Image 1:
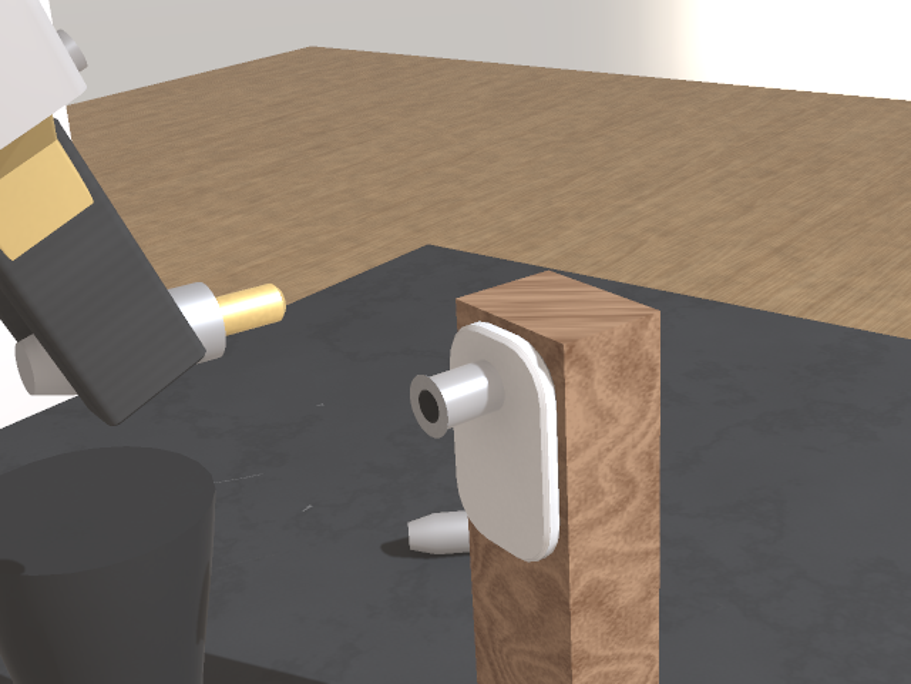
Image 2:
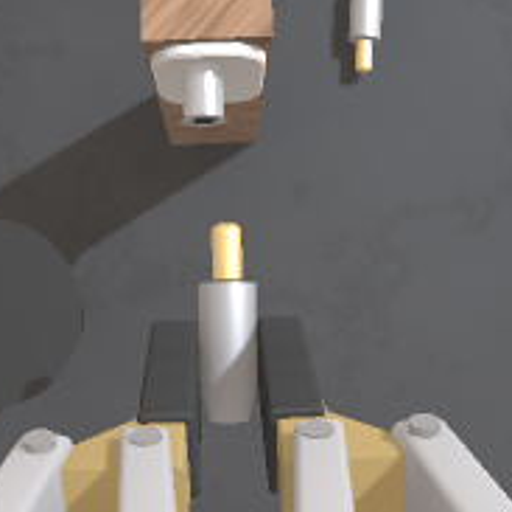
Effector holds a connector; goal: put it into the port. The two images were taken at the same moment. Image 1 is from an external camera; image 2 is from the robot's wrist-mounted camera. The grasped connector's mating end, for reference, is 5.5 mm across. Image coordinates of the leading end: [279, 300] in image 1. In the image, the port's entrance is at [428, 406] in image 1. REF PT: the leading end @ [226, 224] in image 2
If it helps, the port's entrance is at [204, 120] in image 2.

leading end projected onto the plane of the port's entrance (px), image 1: [433, 257]
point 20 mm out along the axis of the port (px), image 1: [322, 444]
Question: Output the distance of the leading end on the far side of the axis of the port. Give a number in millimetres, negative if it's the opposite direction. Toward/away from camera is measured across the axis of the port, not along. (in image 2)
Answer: -26.2
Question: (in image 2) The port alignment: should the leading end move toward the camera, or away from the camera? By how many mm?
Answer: 26.2 mm away
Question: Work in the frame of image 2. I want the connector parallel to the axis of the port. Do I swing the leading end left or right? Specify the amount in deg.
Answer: 1° left
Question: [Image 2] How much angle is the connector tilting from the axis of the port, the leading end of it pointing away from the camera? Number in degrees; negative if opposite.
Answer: 0
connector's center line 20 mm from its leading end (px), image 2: [228, 332]
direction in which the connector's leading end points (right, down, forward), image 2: [-0.02, -1.00, 0.09]
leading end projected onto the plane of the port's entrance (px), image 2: [221, 87]
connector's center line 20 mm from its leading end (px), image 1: [146, 336]
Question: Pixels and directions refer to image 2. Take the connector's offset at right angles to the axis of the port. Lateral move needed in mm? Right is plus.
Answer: -3.7 mm
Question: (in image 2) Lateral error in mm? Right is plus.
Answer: 3.7 mm
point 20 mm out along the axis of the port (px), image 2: [207, 210]
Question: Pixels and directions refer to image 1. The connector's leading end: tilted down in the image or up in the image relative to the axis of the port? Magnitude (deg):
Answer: 1° down
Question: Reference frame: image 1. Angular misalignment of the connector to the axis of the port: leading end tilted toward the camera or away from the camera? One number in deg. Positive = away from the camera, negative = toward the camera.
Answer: -1
